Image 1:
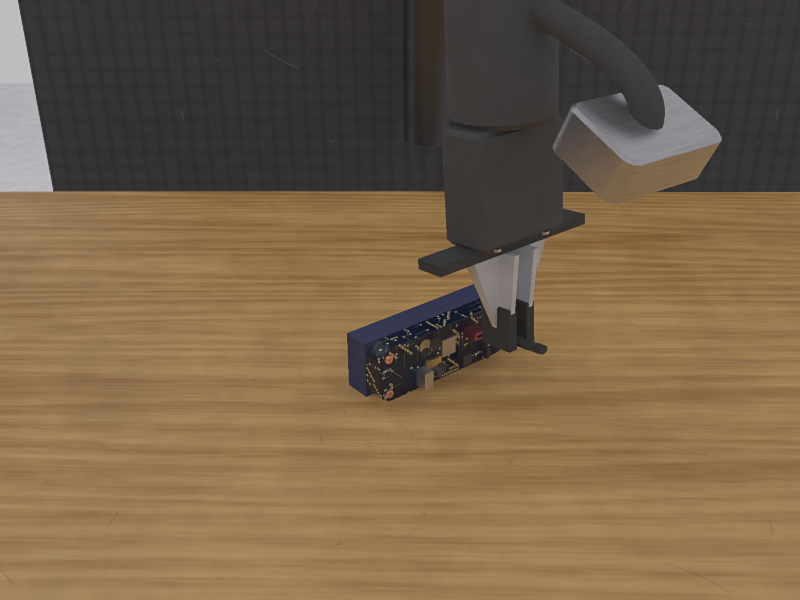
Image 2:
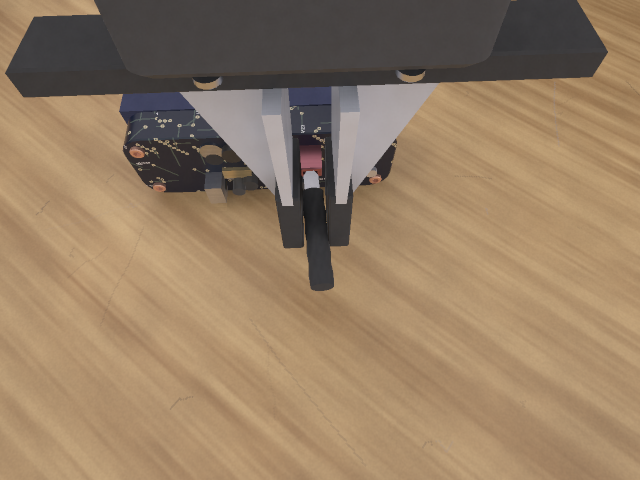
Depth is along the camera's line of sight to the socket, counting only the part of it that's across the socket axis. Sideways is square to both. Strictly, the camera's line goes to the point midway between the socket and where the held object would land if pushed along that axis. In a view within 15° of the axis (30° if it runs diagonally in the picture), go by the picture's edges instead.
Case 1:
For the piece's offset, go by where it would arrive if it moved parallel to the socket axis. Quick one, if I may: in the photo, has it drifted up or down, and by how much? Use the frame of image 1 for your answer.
Up, 3.6 mm

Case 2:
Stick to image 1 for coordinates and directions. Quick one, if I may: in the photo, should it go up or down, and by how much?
Down, 3.6 mm

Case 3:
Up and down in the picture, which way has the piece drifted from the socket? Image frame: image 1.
Up

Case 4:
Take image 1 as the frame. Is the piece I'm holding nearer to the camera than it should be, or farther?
It's nearer than it should be.

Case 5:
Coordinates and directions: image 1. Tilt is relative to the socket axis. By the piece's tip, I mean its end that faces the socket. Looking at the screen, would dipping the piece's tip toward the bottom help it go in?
No

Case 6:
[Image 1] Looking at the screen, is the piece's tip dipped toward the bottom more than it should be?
Yes
